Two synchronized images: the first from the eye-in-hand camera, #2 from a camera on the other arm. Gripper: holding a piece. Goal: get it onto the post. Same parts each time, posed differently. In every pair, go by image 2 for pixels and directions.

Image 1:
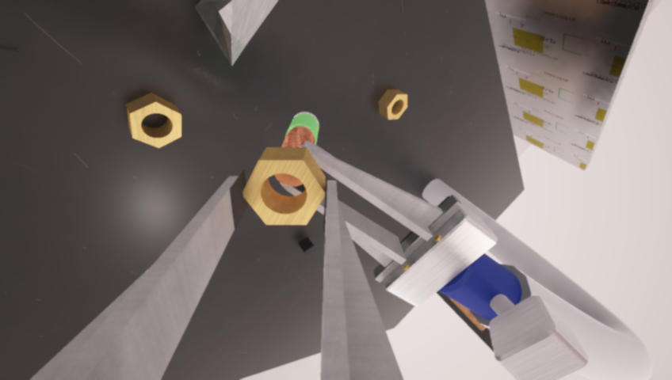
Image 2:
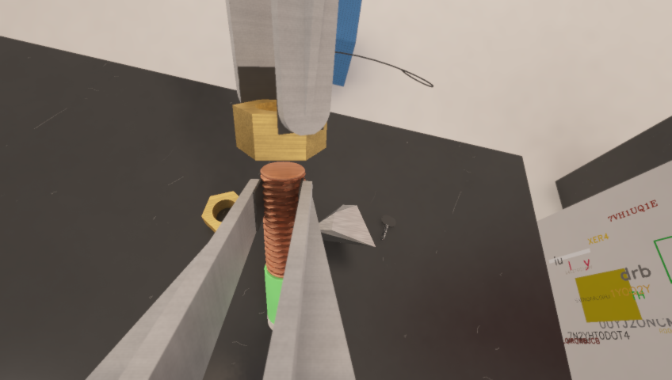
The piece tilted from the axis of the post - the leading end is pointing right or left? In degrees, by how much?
0 degrees
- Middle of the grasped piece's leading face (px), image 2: (282, 147)
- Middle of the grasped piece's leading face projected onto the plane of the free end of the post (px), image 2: (282, 168)

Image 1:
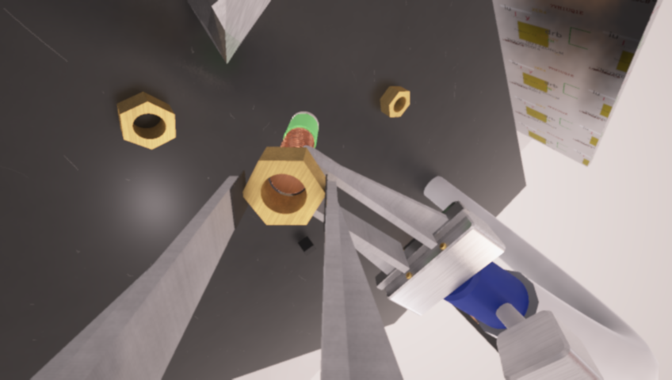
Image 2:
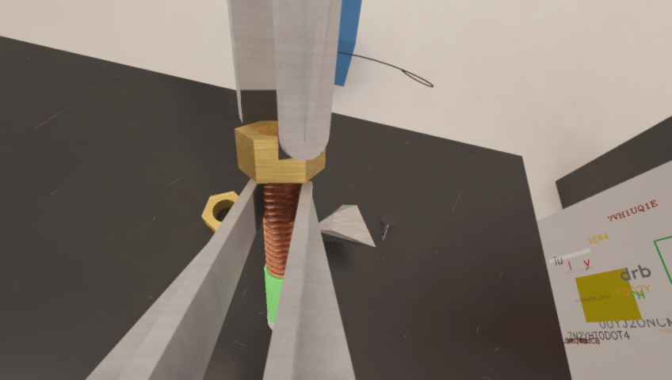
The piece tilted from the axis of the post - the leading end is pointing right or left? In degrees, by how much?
0 degrees
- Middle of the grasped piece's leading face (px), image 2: (282, 168)
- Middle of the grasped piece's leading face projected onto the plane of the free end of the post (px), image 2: (282, 169)

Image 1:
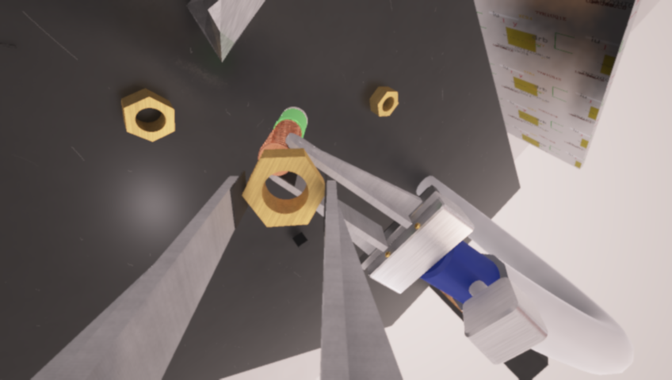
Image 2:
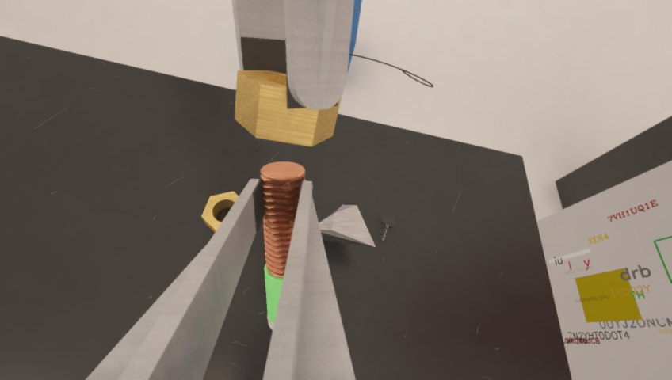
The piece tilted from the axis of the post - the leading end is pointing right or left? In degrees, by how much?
Left, 9 degrees
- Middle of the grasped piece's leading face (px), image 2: (285, 128)
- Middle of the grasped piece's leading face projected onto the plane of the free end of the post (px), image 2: (286, 176)

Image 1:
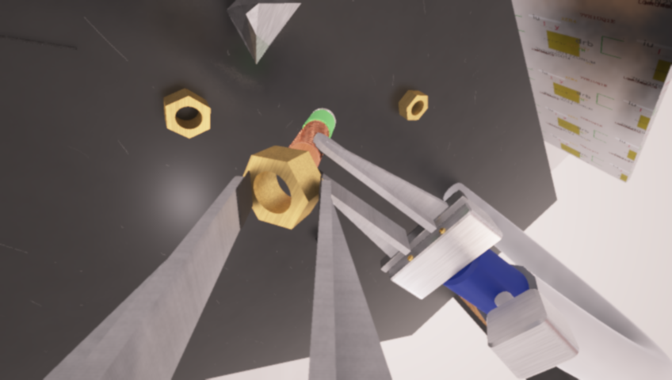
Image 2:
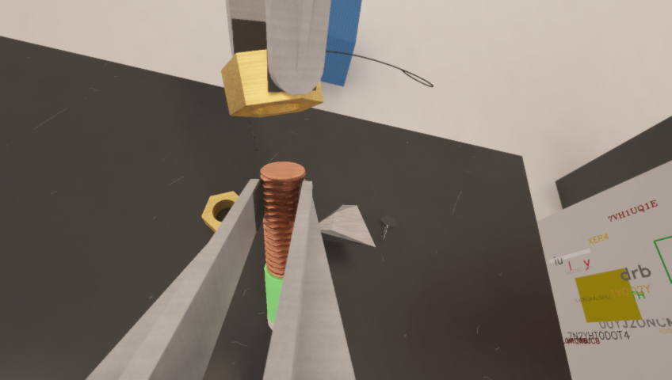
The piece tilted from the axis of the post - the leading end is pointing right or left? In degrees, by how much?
Right, 8 degrees
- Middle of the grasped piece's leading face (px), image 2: (277, 109)
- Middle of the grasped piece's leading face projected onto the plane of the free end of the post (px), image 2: (279, 169)
